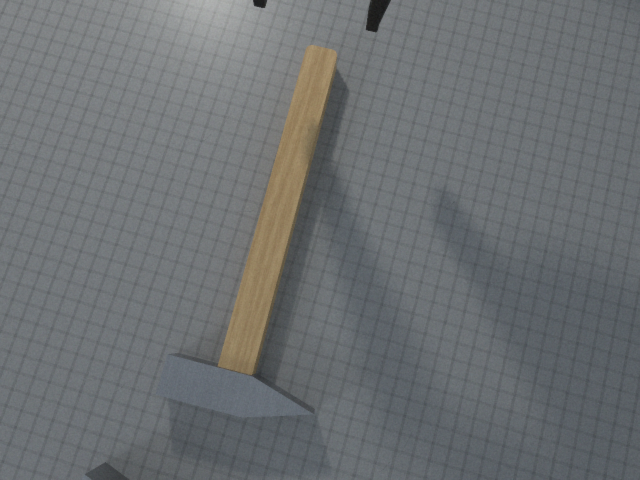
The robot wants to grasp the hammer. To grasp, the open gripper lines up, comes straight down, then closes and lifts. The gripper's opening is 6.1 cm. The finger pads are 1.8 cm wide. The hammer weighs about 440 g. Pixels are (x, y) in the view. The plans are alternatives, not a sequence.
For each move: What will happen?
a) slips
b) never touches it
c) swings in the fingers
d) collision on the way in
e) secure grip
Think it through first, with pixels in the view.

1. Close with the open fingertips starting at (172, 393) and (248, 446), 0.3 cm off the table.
Way in: a finger hits the hammer at (162, 378).
Answer: d

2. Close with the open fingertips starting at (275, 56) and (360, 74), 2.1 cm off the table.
Way in: clear.
Between the pads: nothing. They close 0.2 cm short of it.
Answer: b

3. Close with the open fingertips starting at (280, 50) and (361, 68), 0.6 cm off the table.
Way in: clear.
The fingers overlap it by 1.3 cm from their tips.
Width at the pads: 2.2 cm
Once gripped, the pads press on it head-on.
Weight: about 440 g
Center of mass: (233, 361), 22.2 cm horizontally from the middle of where it's gripped
That's more twist than the pads can resist.
Answer: c

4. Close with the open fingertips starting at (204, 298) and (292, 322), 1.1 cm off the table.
Way in: clear.
The fingers overlap it by 0.8 cm from their tips.
Width at the pads: 2.3 cm
Once gripped, the pads press on it head-on.
Weight: about 440 g
Center of mass: (233, 361), 3.4 cm horizontally from the middle of where it's gripped
The pads can hold that.
Answer: e

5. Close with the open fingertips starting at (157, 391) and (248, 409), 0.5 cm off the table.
Way in: a finger hits the hammer at (257, 400).
Answer: d

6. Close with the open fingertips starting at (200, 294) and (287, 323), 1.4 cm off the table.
Way in: clear.
The fingers overlap it by 0.5 cm from their tips.
Width at the pads: 2.4 cm
Once gripped, the pads press on it about 5° from head-on.
Weight: about 440 g
Center of mass: (233, 361), 3.4 cm horizontally from the middle of where it's gripped
The pads can hold that.
Answer: e

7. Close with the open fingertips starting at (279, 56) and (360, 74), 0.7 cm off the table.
Way in: clear.
The fingers overlap it by 1.2 cm from their tips.
Width at the pads: 2.2 cm
Once gripped, the pads press on it head-on.
Weight: about 440 g
Center of mass: (233, 361), 21.9 cm horizontally from the middle of where it's gripped
That's more twist than the pads can resist.
Answer: c

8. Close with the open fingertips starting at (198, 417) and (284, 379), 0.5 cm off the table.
Way in: clear.
The fingers overlap it by 2.0 cm from their tips.
Width at the pads: 5.3 cm
Once gripped, the pads press on it about 10° from head-on.
Weight: about 440 g
Center of mass: (233, 361), 2.4 cm horizontally from the middle of where it's gripped
The pads can hold that.
Answer: e
